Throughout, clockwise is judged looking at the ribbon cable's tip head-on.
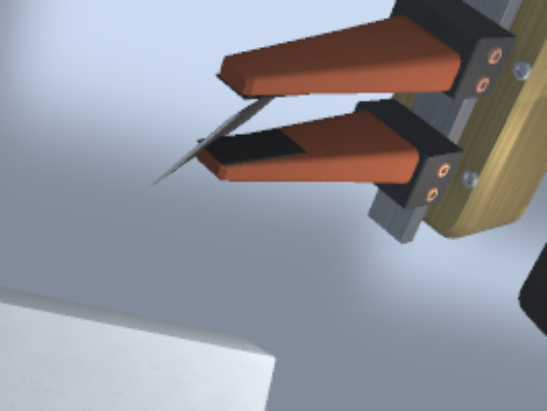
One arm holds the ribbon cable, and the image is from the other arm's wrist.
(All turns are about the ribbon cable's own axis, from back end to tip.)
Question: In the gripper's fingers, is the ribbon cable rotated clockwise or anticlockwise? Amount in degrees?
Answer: 29° clockwise
